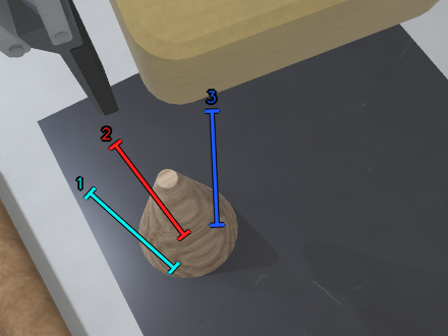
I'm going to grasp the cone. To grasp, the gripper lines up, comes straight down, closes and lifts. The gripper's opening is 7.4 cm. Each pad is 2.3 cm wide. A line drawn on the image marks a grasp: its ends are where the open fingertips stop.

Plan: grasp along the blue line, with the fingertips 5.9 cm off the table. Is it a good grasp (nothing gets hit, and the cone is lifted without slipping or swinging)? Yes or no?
No
